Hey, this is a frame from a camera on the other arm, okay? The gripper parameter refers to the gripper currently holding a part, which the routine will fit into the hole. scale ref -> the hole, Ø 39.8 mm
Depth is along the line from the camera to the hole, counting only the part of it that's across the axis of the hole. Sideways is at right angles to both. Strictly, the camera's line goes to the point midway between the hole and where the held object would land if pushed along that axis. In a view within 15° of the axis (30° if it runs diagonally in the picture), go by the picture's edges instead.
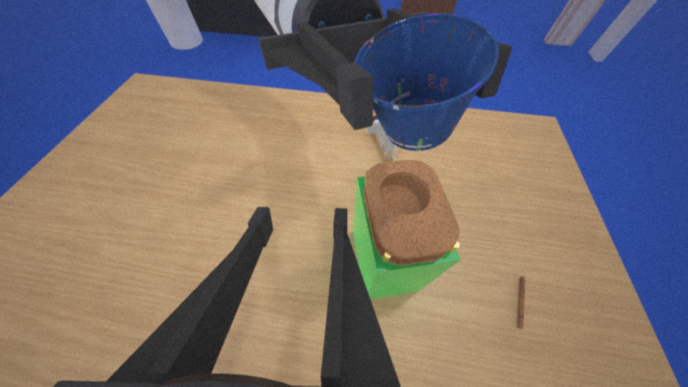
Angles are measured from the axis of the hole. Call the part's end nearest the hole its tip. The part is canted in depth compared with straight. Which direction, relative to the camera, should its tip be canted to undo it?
Toward the camera
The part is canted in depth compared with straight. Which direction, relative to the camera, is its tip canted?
Away from the camera
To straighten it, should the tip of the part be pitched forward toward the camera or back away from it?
The tip should be pitched forward toward the camera.
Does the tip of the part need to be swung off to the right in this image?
No.
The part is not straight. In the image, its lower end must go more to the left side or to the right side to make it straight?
left
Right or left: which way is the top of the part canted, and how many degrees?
Left, 10 degrees
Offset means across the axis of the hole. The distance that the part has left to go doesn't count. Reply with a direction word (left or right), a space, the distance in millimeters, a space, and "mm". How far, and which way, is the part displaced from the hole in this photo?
left 7 mm
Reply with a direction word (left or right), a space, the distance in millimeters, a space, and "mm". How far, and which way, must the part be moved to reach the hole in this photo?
right 7 mm
